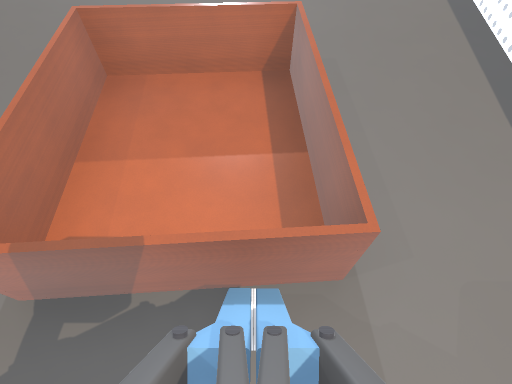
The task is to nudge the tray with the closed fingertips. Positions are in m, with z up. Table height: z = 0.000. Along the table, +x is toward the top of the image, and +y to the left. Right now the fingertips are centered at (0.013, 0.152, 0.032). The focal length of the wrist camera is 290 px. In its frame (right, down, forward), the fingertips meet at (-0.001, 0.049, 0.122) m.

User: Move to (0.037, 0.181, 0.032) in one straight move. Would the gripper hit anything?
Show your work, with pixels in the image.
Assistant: Path of the gripper's tip: (253, 308) to (190, 252)
Height above the table: 0.032 m to 0.032 m
After 0.018 m, a finger hits the tray at (200, 262).
Answer: Yes

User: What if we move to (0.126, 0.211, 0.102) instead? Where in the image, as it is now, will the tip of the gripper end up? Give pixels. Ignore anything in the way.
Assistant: (120, 0)
